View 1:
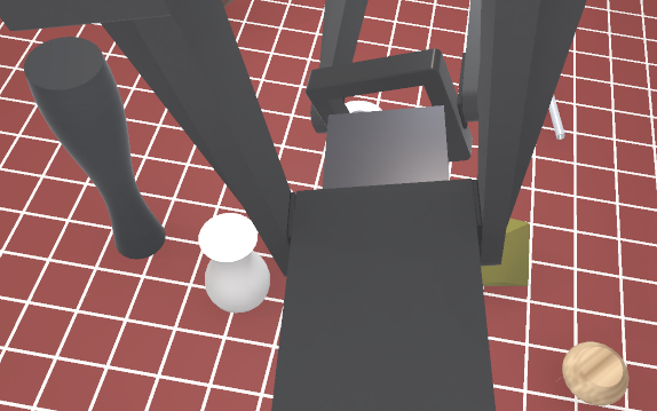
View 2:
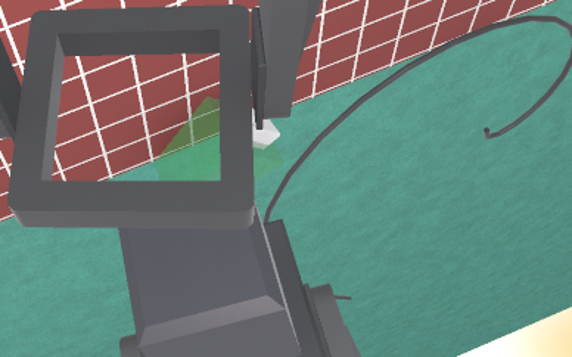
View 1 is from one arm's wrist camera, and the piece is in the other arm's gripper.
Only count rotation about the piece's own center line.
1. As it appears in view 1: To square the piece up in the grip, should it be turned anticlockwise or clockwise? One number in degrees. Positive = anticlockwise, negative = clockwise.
-4.2
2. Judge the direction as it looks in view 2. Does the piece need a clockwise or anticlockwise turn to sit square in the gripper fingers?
Anticlockwise
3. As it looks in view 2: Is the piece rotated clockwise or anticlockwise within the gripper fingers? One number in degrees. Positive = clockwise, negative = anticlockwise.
4.2
